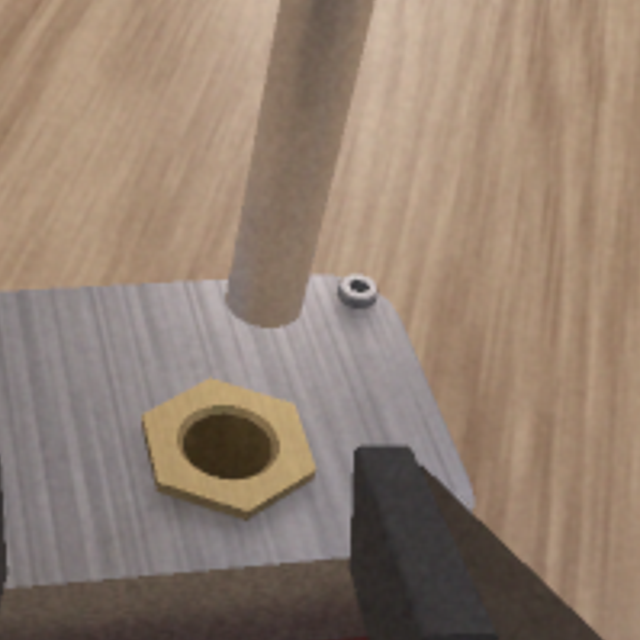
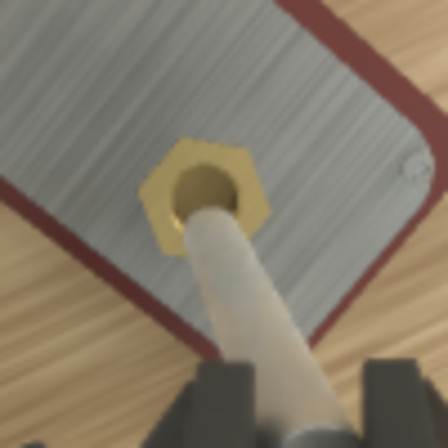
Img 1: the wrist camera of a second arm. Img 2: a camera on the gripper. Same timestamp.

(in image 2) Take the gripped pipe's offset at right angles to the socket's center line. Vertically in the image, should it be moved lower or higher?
Higher
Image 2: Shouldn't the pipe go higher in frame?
Yes
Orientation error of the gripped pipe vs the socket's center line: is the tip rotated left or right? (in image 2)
Left
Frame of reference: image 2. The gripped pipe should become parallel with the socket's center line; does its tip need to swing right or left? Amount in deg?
Right, 2°
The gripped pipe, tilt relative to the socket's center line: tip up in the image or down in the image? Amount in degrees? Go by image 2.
Up, 1°
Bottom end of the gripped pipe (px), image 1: (263, 302)
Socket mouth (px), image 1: (228, 441)
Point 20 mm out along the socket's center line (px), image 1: (246, 334)
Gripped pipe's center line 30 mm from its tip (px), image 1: (308, 88)
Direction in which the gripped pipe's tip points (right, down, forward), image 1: [-0.12, 0.67, 0.73]
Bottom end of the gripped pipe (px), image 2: (211, 235)
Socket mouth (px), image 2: (205, 201)
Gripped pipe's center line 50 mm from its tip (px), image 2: (241, 301)
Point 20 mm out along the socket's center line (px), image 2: (210, 218)
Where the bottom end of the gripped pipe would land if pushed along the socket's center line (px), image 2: (204, 211)
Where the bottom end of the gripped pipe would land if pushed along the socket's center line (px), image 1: (238, 448)
